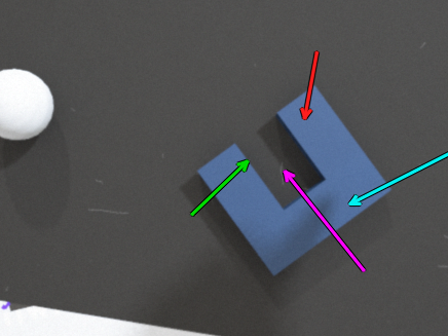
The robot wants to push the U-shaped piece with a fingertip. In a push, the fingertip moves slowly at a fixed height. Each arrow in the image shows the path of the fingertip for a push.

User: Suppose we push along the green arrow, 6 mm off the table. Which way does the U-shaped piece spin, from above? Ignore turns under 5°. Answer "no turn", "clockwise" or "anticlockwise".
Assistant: clockwise
